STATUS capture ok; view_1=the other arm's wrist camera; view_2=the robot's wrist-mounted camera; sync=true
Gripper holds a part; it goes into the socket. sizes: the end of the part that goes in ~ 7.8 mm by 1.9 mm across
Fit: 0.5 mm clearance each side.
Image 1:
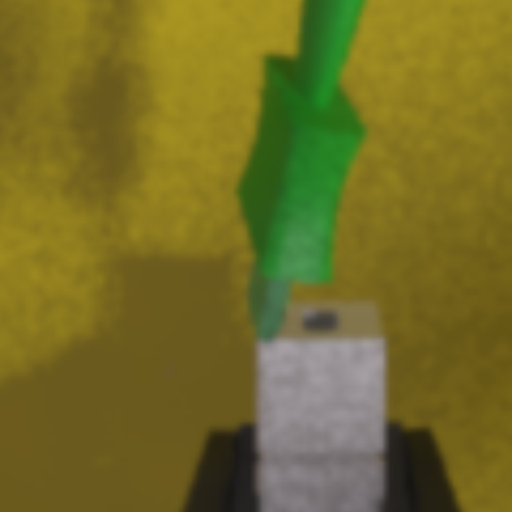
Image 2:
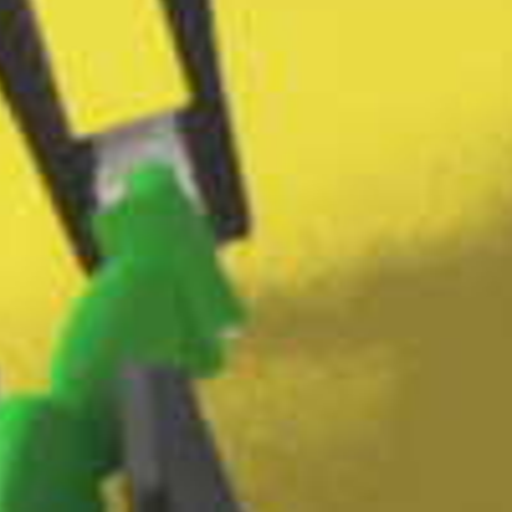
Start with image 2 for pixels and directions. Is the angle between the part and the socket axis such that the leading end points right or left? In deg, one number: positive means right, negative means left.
14
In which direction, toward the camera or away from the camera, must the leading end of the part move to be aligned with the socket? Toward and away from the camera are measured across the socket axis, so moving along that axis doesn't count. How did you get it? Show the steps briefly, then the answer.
Image 2: leading end at (198, 222), socket at (170, 286)
Image 1: leading end at (260, 324), socket at (320, 320)
Let g be the gap along the axis, d the offset away from image 2's camera, and s the offset to the right in image 2
s ≈ 3.7 mm
In image 2 it looks -5.6 mm out along the axis: 0.52 g + 0.85 d - 0.02 s = -5.6
In image 1 it looks -0.3 mm out along the axis: 0.98 g + 0.19 d + 0.03 s = -0.3
Solving: g = 1.0 mm, d = -7.1 mm
Answer: Away
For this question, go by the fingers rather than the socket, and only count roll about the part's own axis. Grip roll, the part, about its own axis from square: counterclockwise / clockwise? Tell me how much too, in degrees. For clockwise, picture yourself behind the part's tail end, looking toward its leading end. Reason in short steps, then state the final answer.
Across its leading end, its midline runs from (184, 196) to (211, 249)
Square in the fingers, that would run from (197, 193) to (198, 251)
So it's rolled about 26° counterclockwise
Answer: Counterclockwise, 26 degrees
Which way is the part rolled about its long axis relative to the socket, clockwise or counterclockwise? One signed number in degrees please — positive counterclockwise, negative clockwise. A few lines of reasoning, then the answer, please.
Across its leading end, its midline runs from (184, 196) to (211, 249)
Matched to the socket, that would run from (190, 194) to (206, 250)
So it's rolled about 12° counterclockwise
Answer: 12
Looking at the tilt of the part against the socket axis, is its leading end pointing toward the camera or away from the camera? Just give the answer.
Away
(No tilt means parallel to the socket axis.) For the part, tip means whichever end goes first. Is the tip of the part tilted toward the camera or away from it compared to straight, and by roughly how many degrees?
Away from the camera, 13°
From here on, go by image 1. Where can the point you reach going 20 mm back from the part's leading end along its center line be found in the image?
(314, 82)
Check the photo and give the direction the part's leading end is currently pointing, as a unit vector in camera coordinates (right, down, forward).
[-0.21, 0.91, 0.34]
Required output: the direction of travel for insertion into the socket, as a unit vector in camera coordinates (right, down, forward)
[0.00, 0.99, 0.10]
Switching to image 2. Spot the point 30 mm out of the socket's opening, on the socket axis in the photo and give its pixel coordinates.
(201, 476)
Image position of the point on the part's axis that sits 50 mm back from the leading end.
(65, 447)
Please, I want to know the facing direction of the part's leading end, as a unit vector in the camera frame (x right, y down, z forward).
[0.26, -0.21, 0.94]
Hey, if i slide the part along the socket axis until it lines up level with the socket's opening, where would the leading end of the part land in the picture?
(197, 217)
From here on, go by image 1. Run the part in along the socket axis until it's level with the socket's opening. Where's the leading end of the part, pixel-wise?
(260, 337)
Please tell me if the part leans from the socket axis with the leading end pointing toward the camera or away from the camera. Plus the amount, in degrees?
Away, 15 degrees
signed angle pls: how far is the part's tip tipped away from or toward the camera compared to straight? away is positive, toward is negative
+15°
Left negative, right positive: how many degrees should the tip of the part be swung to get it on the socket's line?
12°
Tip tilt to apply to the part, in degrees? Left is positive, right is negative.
-12°
